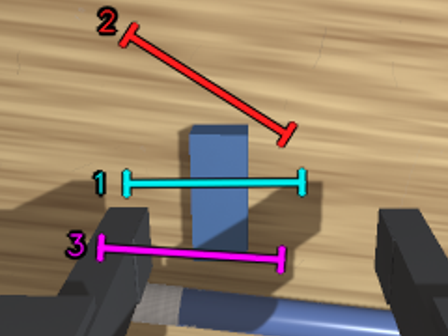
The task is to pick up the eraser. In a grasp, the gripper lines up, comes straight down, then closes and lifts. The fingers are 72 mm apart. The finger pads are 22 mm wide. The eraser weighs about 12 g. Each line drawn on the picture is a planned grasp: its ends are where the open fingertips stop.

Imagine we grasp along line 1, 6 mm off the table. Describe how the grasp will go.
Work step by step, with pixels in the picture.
Open fingertips: [126, 183] and [302, 182]
Way in: clear.
The fingers overlap it by 6 mm from their tips.
Width at the pads: 22 mm
Once gripped, the pads press on it head-on.
Weight: about 12 g
Center of mass: [220, 193], 5 mm horizontally from the middle of where it's gripped
The pads can hold that.
Answer: It's held firmly, and lifts cleanly.
